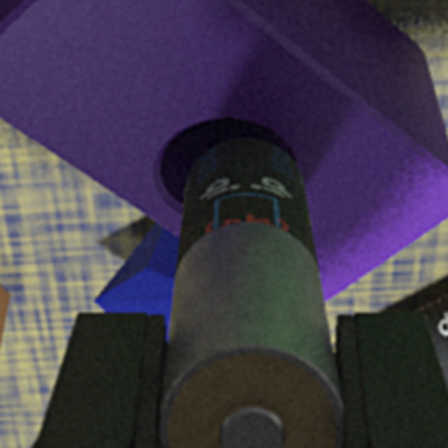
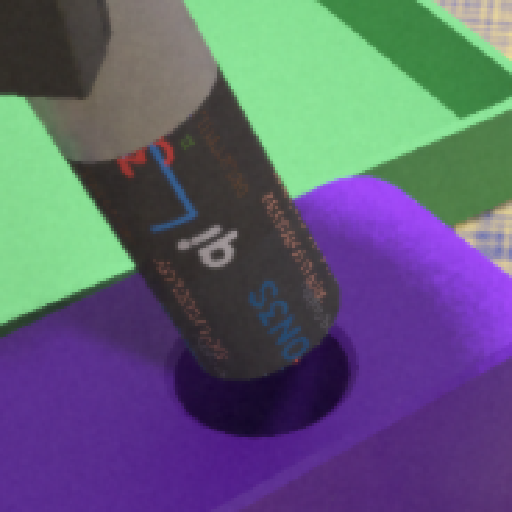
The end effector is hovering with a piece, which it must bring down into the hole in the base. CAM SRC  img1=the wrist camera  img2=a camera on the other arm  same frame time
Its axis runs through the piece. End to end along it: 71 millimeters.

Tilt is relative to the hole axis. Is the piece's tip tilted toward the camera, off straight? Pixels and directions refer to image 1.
No.

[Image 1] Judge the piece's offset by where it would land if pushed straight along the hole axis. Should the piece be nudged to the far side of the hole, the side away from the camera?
No

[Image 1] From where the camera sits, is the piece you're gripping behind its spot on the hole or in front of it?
Behind

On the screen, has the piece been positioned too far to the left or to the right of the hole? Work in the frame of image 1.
It has been positioned too far to the right.

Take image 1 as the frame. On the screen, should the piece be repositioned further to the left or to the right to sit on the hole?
It should be repositioned further to the left.

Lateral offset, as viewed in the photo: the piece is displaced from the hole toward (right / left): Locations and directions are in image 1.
Right
